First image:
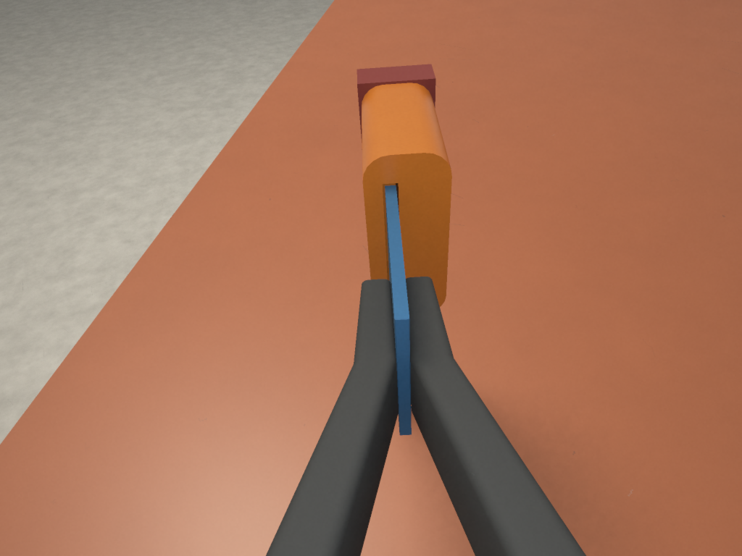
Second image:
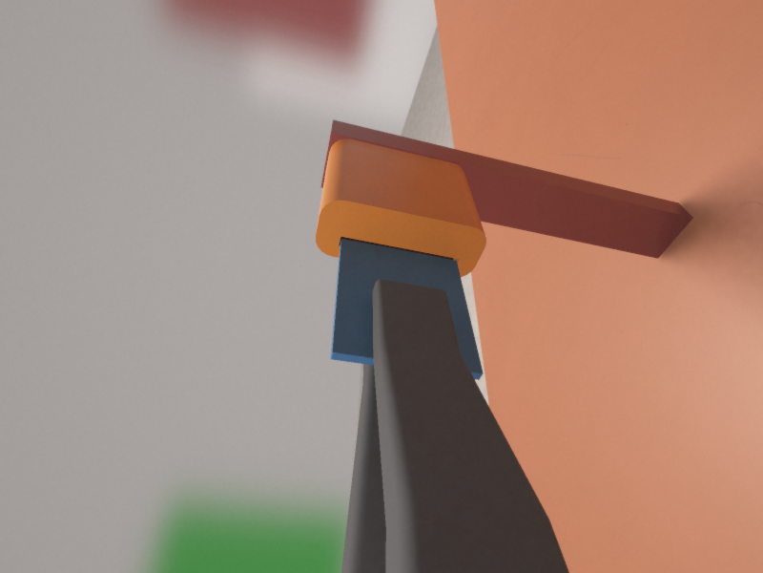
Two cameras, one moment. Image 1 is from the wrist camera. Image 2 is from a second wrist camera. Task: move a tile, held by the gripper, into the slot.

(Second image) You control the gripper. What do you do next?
It's lined up and straight, so guide it straight in.
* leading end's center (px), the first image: [392, 246]
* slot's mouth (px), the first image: [392, 247]
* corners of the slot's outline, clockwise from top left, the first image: [382, 184], [398, 183], [401, 299], [388, 300]
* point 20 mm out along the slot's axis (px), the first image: [396, 292]
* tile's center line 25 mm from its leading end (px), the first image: [397, 304]
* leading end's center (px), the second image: [399, 252]
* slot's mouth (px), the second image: [400, 252]
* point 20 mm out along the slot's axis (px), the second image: [403, 290]
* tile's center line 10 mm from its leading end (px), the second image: [400, 270]
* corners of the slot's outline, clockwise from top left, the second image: [340, 236], [459, 259], [455, 267], [338, 246]
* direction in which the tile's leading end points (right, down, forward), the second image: [-0.02, -0.67, 0.75]
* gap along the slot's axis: 0 mm
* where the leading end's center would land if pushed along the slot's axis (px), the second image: [399, 252]
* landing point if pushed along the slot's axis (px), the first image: [392, 246]
